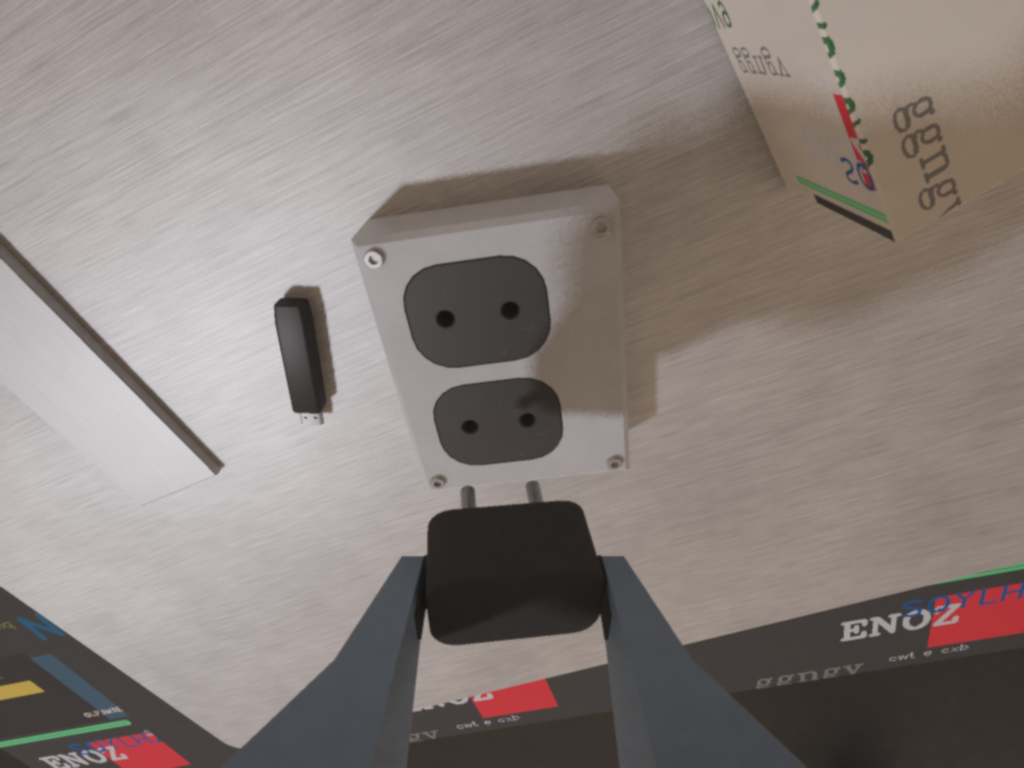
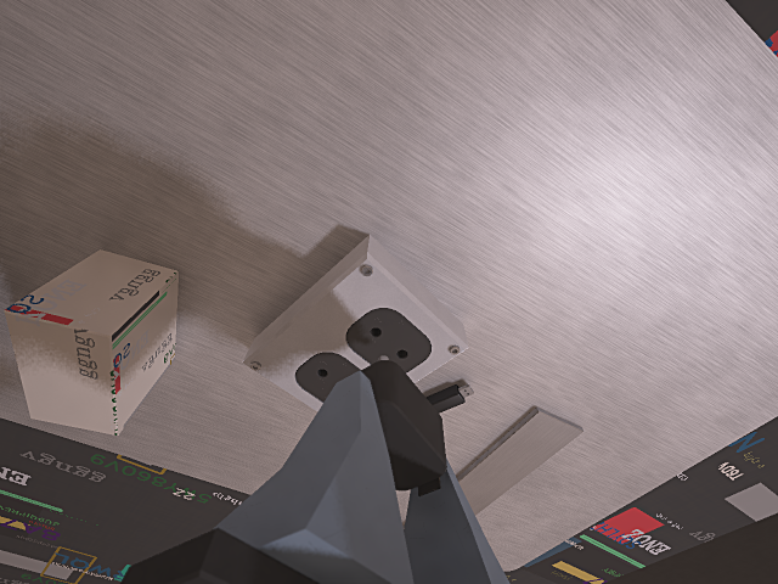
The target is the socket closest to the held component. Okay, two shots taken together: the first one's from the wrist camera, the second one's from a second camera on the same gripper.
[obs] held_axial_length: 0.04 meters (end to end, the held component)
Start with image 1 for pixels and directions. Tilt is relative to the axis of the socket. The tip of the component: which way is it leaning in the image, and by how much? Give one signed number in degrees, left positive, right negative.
6°
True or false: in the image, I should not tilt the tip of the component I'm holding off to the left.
True
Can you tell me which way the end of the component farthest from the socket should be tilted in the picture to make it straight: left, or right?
Left
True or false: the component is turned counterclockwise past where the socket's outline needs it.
False
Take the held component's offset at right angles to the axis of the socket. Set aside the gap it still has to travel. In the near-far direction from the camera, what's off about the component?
It's too far from the camera.
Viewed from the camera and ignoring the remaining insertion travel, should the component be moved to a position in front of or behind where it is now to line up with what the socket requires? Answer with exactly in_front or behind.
in_front
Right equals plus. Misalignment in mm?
1 mm
